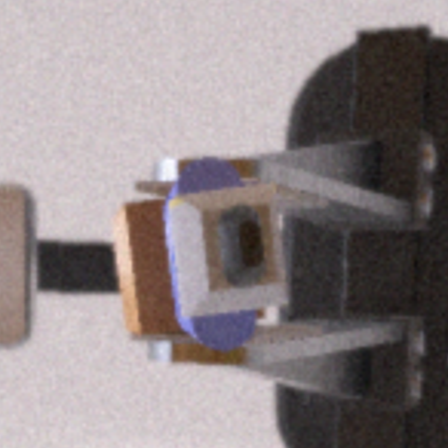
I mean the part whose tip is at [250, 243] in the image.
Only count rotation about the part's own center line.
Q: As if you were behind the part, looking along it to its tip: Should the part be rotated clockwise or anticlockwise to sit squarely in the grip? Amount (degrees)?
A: 8° anticlockwise

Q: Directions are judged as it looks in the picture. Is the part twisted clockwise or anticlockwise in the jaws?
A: anticlockwise

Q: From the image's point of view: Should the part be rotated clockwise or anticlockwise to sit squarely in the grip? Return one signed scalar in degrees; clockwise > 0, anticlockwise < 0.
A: 8

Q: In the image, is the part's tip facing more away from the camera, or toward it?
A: toward
